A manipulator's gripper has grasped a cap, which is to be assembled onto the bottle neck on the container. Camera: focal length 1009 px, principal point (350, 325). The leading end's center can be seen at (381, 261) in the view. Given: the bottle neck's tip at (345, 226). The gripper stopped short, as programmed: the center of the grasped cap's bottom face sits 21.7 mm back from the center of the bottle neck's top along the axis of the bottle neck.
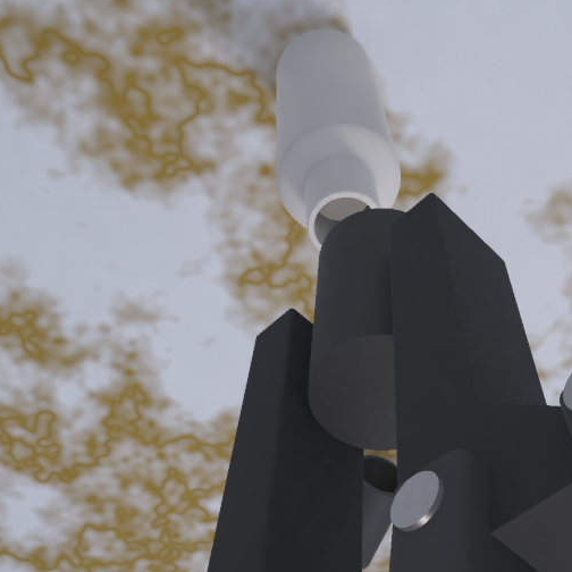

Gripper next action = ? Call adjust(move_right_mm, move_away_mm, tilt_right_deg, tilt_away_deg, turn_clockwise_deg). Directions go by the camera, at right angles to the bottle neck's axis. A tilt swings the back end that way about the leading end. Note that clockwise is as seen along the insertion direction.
adjust(-3.9, 4.7, 5, -4, 0)

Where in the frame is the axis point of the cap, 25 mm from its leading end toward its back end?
(382, 388)

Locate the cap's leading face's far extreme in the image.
(389, 312)

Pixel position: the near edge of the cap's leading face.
(372, 207)

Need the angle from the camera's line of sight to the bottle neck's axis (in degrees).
25.4 degrees

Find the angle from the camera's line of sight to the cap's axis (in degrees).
31.8 degrees

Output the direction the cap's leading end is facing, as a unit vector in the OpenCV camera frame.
[0.02, -0.58, 0.81]

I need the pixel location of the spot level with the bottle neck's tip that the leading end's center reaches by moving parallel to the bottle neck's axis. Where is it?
(367, 192)

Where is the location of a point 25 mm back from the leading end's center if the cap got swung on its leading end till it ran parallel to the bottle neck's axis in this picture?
(403, 372)

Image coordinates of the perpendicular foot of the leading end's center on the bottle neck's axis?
(356, 299)
